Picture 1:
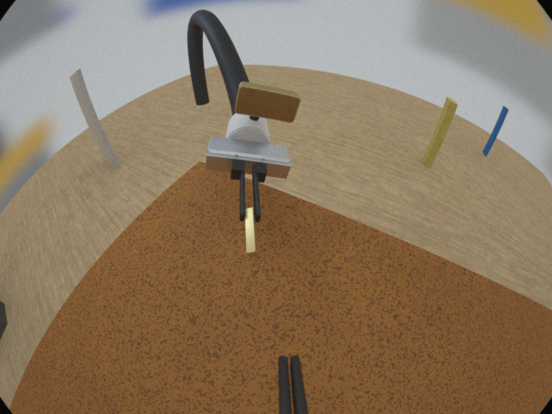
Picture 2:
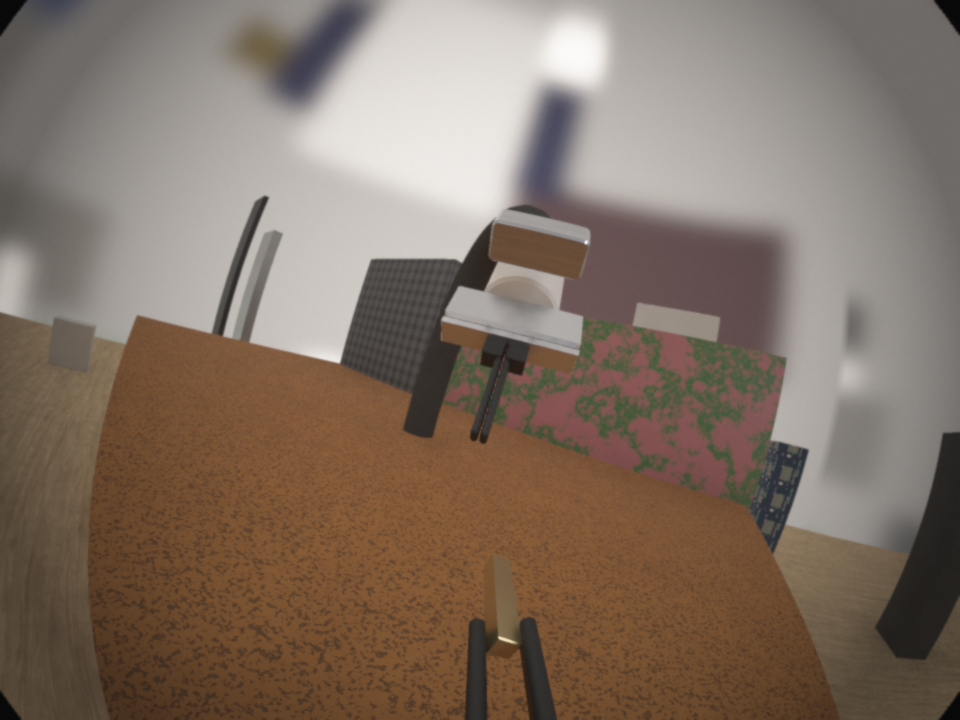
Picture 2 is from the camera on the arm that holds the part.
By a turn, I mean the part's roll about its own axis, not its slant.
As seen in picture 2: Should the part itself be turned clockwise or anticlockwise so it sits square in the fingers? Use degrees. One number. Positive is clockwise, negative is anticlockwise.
-28.0
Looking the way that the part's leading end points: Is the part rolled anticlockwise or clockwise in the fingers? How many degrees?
clockwise, 28.0 deg
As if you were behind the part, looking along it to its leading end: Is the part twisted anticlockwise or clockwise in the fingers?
clockwise
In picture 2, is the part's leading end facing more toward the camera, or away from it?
away
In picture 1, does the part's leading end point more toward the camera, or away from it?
toward
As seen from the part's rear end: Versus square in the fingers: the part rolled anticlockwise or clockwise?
clockwise
